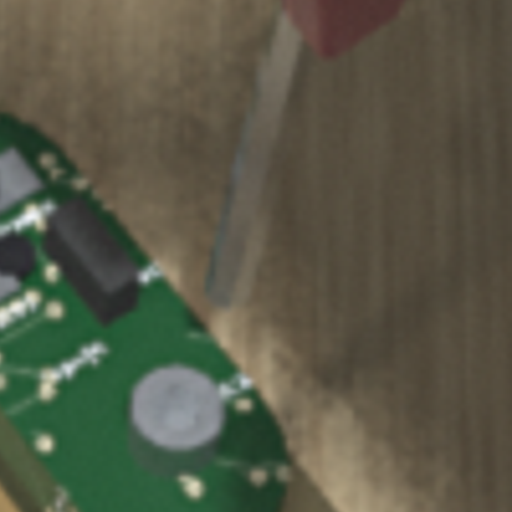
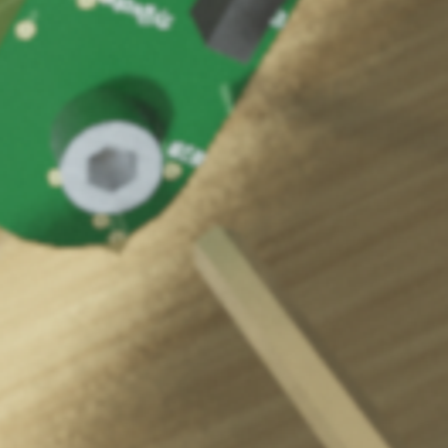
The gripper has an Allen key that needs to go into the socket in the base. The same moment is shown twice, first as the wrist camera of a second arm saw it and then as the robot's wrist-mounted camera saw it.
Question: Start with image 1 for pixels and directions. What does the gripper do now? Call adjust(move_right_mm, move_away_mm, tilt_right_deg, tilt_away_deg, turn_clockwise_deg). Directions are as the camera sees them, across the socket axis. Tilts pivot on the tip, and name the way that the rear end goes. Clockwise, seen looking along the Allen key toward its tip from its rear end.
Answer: adjust(-2.5, -6.0, -3, -9, 0)
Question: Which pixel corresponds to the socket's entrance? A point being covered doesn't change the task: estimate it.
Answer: (177, 407)
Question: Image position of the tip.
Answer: (225, 294)
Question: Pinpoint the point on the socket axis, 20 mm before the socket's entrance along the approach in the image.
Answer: (195, 303)
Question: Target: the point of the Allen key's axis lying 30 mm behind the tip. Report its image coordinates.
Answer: (281, 81)
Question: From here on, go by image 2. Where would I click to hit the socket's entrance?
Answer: (111, 168)
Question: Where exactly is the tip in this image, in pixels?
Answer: (216, 246)
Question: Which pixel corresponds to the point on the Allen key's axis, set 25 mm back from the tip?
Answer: (350, 427)
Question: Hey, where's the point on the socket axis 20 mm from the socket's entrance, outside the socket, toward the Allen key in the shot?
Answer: (156, 297)
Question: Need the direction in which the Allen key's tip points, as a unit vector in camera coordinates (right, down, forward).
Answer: [-0.32, -0.43, 0.84]
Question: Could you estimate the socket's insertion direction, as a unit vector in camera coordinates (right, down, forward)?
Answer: [-0.16, -0.45, 0.88]
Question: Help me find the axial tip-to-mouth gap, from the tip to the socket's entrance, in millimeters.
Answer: 12 mm
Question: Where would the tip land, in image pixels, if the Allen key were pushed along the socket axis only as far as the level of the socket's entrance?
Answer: (184, 170)
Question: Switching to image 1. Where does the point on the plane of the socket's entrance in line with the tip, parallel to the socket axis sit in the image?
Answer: (213, 358)
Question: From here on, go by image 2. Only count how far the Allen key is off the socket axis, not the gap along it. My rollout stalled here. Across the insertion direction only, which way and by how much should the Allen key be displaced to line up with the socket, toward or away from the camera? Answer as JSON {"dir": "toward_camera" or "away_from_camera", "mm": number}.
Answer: {"dir": "toward_camera", "mm": 3}
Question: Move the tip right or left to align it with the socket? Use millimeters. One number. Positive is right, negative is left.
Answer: -6
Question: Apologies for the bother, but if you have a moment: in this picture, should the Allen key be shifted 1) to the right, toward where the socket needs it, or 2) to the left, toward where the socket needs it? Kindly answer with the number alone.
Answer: 2
